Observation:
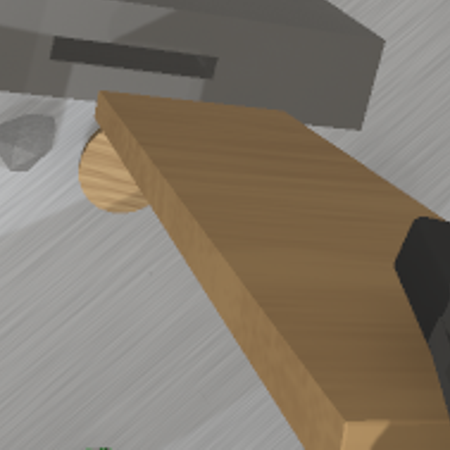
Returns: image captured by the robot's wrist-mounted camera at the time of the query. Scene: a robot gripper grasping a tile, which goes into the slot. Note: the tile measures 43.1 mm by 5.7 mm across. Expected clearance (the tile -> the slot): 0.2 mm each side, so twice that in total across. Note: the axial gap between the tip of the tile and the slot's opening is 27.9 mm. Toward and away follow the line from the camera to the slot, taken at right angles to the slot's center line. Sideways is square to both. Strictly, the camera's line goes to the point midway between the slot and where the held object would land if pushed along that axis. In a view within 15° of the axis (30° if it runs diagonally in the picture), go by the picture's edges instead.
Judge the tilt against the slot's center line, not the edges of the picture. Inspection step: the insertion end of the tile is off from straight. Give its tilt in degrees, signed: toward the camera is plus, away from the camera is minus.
-7°

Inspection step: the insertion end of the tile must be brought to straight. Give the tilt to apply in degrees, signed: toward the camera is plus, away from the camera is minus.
7°

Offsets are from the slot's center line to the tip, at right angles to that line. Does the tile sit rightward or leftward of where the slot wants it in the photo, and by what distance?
Rightward, 4.7 mm

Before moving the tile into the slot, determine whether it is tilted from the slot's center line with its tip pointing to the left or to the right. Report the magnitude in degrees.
Left, 7°

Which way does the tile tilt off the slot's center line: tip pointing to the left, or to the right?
Left

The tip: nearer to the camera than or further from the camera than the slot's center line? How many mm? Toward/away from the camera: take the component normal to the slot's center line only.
Further, 3.9 mm

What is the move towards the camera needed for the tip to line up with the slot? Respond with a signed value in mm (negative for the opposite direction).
3.9

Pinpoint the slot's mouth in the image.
(136, 58)

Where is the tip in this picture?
(191, 113)

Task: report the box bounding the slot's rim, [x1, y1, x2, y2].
[49, 36, 218, 79]

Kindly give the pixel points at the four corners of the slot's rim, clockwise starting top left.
(54, 36), (218, 58), (212, 79), (49, 59)

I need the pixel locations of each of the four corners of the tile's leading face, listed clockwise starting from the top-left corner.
(98, 89), (282, 110), (278, 136), (93, 117)

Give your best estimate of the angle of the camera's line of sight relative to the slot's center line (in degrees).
27°

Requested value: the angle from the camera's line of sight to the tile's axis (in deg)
26°

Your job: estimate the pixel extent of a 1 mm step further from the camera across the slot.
3.6

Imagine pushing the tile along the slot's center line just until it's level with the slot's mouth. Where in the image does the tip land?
(159, 61)

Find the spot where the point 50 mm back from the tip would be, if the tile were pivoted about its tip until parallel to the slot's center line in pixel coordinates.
(292, 275)

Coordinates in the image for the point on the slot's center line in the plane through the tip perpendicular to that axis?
(165, 111)

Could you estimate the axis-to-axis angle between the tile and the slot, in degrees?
10°
